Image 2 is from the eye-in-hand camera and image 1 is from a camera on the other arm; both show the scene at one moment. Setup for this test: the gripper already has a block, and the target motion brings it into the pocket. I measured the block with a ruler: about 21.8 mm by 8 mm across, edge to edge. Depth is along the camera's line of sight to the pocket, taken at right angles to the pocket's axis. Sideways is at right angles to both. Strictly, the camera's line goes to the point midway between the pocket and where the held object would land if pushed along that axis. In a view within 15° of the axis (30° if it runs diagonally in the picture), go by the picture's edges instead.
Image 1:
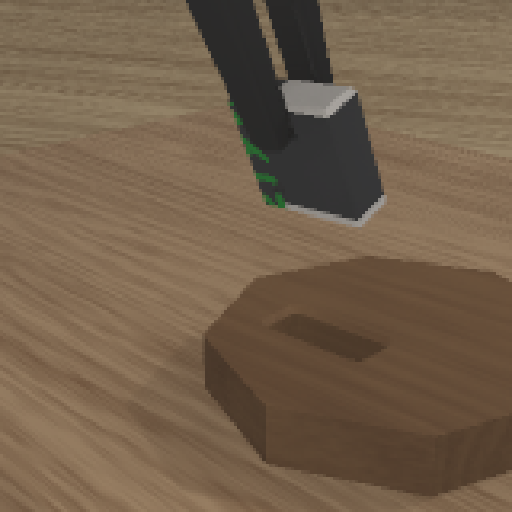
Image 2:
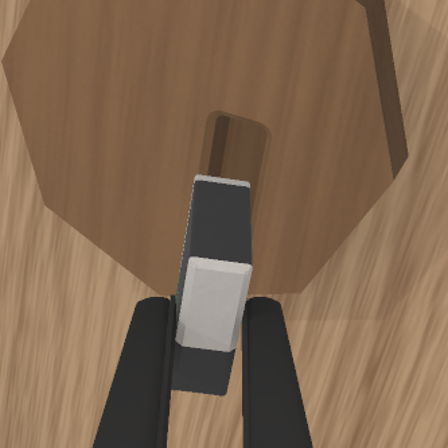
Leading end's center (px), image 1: (325, 206)
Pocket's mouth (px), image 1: (325, 331)
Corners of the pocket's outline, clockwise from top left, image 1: (265, 321), (296, 306), (388, 340), (357, 359)
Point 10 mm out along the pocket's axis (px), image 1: (326, 285)
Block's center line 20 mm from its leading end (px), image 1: (294, 107)
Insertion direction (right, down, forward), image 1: [0.00, 0.91, 0.41]
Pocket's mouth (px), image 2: (229, 183)
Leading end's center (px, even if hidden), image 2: (211, 238)
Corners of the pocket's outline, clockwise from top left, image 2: (214, 115), (265, 131), (244, 247), (196, 231)
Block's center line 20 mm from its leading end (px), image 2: (208, 319)
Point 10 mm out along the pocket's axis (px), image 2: (208, 205)
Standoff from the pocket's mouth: 0.0295 m
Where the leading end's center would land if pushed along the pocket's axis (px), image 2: (275, 167)
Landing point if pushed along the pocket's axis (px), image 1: (322, 354)
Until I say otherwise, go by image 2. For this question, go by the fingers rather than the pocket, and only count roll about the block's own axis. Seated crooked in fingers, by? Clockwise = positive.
+9°
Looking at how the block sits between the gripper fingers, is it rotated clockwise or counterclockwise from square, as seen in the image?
Clockwise
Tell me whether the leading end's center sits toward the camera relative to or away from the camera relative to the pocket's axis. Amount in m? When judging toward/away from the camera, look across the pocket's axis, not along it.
Toward, 0.0089 m
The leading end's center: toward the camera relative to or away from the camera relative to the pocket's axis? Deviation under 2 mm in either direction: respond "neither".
Toward
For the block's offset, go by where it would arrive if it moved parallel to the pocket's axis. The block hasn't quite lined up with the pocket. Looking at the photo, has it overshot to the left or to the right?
It has overshot to the right.
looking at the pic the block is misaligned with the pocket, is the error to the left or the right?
to the right
